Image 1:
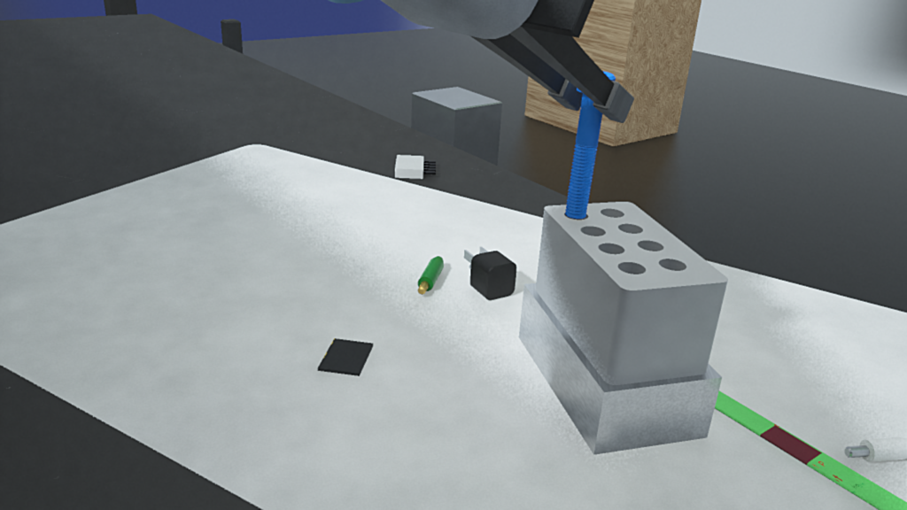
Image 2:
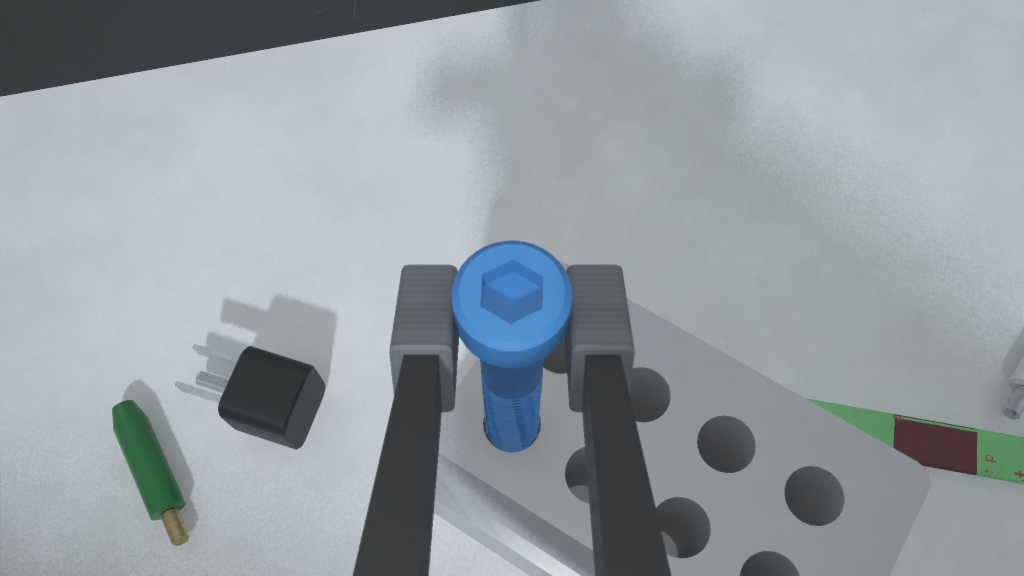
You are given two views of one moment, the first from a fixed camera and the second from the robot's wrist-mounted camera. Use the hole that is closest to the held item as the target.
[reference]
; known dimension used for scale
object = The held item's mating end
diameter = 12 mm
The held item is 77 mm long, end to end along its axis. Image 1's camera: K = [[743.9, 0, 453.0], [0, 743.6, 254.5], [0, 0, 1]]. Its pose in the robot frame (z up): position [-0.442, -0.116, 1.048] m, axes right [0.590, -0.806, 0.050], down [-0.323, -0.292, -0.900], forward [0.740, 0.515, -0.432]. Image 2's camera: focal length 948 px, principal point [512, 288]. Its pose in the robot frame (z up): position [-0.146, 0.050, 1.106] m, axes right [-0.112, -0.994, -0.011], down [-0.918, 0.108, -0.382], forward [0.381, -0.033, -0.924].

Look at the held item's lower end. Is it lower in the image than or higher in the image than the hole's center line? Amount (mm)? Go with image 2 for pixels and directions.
lower, 1.0 mm

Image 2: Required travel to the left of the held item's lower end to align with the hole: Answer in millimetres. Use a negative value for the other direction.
0.0

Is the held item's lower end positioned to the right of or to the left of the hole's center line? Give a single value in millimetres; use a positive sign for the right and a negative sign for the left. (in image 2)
0.0

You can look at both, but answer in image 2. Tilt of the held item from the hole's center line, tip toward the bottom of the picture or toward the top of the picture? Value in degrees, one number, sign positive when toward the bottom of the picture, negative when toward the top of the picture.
1

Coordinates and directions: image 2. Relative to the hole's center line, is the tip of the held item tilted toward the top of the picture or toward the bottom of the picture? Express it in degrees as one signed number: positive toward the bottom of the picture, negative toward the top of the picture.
1

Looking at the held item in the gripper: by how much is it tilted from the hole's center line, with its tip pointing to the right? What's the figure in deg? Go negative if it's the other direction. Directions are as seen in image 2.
-1

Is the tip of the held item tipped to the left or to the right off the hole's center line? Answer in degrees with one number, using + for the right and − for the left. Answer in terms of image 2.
-1

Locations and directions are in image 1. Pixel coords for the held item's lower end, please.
[575, 215]

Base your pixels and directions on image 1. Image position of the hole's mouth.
[576, 215]

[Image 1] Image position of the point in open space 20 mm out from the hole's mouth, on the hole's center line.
[580, 180]

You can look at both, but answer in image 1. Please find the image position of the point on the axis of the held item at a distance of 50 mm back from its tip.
[589, 126]

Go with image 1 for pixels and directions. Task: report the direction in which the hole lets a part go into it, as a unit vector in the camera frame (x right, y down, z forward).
[-0.05, 0.90, 0.43]

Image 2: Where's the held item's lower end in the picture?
[511, 427]

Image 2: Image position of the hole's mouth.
[511, 423]

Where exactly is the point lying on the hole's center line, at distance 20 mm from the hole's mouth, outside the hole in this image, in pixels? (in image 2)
[510, 399]

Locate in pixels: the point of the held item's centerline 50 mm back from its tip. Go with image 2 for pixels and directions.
[511, 352]

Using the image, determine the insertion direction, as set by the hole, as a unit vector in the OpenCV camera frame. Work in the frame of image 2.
[0.01, 0.38, 0.92]

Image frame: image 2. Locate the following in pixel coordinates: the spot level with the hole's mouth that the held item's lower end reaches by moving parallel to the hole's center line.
[511, 427]

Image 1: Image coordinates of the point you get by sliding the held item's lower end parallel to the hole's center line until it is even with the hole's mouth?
[575, 215]

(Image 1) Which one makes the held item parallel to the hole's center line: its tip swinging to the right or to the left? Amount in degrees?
right, 1°

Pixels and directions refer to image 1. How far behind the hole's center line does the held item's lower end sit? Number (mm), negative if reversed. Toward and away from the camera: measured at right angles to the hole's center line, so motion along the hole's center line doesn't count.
-0.8

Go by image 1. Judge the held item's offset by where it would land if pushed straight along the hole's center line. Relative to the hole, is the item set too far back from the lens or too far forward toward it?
Too far forward toward the lens, 0.8 mm.
